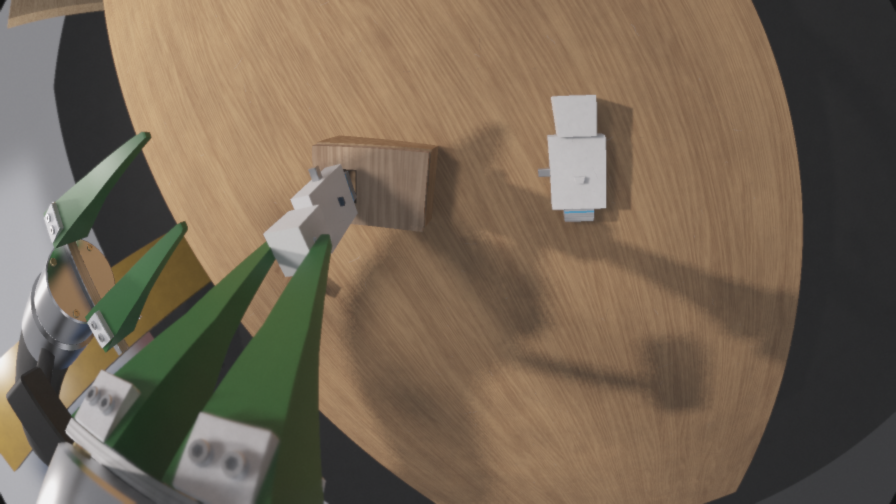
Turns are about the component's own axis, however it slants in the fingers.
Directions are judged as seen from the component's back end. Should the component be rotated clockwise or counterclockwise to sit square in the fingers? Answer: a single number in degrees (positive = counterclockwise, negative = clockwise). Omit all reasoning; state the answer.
-11
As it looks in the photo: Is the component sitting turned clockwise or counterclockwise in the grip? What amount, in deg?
Counterclockwise, 11°
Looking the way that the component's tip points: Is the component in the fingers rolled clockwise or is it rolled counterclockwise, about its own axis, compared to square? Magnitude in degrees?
Counterclockwise, 11°
